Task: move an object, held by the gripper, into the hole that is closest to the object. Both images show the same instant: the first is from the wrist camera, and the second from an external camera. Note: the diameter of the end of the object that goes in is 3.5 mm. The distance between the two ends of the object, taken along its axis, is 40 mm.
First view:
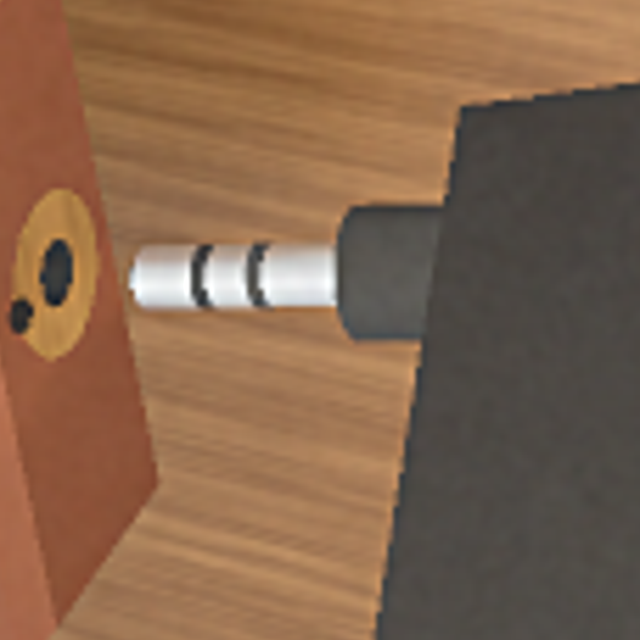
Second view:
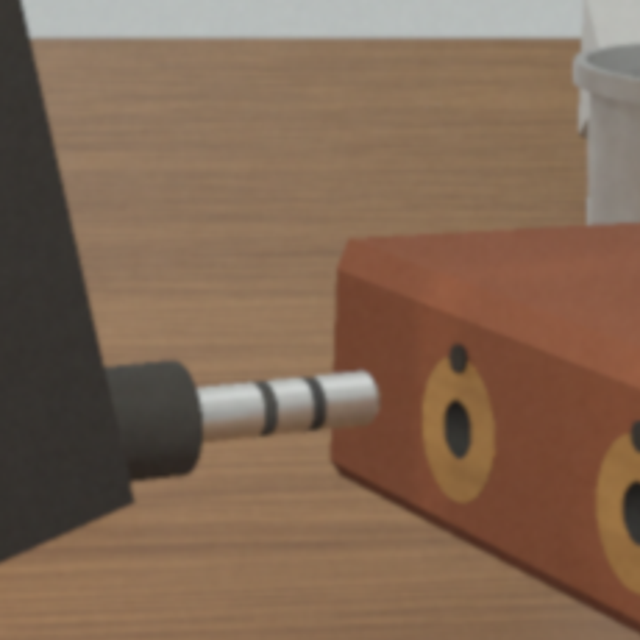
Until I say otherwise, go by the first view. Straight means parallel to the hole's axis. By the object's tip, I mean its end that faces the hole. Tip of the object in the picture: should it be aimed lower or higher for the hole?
higher
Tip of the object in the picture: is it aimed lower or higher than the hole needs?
lower
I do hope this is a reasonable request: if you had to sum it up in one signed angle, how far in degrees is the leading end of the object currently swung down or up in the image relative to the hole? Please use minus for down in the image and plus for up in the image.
-2°
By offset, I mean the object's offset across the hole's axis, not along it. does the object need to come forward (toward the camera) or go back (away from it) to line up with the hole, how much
back, 3.5 mm
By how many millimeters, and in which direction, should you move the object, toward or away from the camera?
3.5 mm away from the camera
